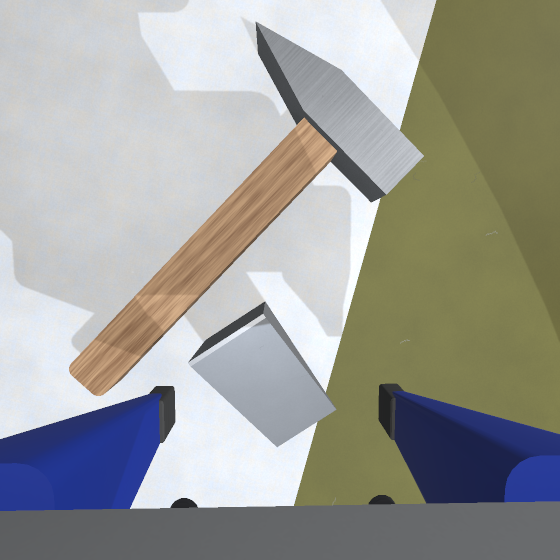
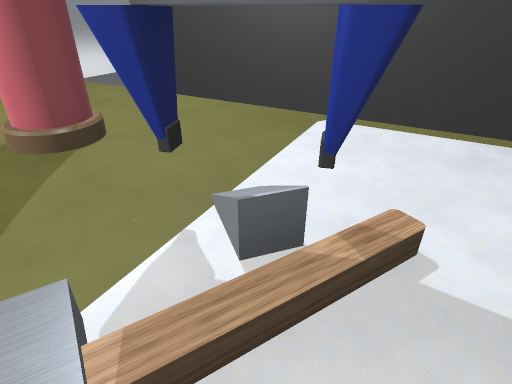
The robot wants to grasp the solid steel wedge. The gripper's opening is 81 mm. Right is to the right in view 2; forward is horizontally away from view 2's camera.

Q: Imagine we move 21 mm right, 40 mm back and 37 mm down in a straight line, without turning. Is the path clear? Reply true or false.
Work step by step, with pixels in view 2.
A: Path of the gripper's tip: (244, 154) to (285, 253)
Height above the table: 46 mm to 9 mm
After 45 mm, a finger hits the hammer at (358, 249).
Answer: false
